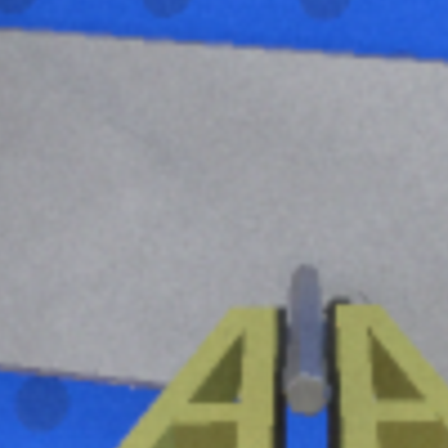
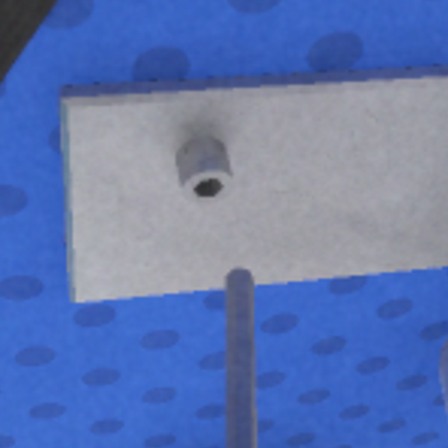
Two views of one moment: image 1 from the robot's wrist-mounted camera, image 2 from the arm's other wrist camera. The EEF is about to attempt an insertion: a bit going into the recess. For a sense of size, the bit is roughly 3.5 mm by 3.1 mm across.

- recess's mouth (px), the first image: (338, 312)

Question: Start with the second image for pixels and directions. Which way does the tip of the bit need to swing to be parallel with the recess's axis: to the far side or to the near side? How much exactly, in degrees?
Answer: 16.8 degrees to the near side

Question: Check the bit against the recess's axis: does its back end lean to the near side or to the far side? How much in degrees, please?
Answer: 16.8 degrees to the near side

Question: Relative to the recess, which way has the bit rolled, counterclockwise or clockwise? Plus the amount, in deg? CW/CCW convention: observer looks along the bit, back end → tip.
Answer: Hard to tell from this view: probably between 35.0 degrees clockwise and 0.0 degrees. I'd look again from closer, or from another side.
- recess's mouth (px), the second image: (208, 188)
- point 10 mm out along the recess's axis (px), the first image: (324, 302)
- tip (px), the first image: (305, 278)
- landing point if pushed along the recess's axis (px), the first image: (324, 292)
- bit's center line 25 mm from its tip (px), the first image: (306, 314)

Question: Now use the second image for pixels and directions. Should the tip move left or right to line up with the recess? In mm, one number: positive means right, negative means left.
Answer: -1.4

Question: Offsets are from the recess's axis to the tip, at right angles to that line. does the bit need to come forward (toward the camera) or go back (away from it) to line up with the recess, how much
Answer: forward, 2.6 mm

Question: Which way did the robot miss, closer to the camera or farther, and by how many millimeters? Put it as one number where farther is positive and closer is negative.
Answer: +2.6 mm
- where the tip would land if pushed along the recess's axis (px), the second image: (221, 197)

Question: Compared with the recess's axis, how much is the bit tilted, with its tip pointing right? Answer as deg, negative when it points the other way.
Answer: 8.4

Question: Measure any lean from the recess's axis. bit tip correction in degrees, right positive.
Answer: -8.4
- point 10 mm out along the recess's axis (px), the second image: (222, 253)
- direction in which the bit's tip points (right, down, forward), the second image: [-0.03, -0.79, 0.62]
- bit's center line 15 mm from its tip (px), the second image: (240, 363)
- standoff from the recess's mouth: 12.2 mm
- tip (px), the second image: (239, 276)
